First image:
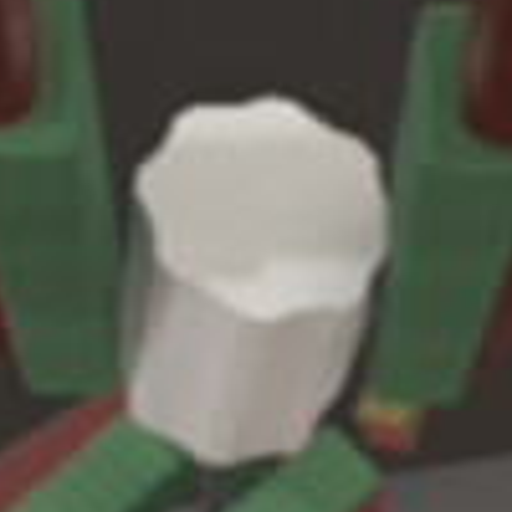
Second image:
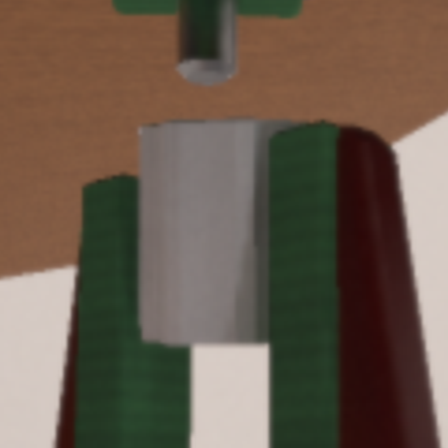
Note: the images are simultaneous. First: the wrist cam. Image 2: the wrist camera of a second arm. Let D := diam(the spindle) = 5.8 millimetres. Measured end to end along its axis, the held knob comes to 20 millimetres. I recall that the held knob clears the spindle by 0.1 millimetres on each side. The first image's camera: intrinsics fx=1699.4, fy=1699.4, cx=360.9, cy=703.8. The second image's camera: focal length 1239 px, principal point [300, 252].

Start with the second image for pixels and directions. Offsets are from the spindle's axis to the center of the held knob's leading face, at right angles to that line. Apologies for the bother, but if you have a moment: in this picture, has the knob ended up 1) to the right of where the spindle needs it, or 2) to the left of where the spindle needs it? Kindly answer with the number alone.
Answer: 1

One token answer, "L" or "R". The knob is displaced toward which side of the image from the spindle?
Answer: R

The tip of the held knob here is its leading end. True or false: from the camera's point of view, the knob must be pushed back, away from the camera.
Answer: False

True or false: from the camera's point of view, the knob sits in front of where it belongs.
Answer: False

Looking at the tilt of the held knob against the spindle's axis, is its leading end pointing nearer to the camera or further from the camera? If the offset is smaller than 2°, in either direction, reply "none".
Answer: nearer

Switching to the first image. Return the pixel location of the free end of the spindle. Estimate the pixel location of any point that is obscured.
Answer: [231, 421]

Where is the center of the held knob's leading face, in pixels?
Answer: [226, 366]

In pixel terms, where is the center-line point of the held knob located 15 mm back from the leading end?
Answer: [256, 254]

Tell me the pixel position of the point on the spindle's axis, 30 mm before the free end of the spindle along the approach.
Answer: [230, 254]

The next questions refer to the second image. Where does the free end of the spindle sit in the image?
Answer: [207, 78]

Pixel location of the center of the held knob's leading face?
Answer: [232, 126]

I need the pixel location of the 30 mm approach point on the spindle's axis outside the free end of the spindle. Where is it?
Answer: [204, 391]

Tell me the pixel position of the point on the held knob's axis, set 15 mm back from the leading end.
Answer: [233, 281]

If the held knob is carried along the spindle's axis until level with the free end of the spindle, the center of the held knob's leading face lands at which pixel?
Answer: [232, 85]

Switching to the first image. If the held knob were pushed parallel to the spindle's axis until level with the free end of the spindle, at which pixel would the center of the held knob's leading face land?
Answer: [227, 386]

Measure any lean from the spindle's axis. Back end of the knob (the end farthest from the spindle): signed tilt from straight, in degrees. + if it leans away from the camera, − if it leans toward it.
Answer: 9°

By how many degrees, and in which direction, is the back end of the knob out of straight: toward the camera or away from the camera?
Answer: 9°, away from the camera
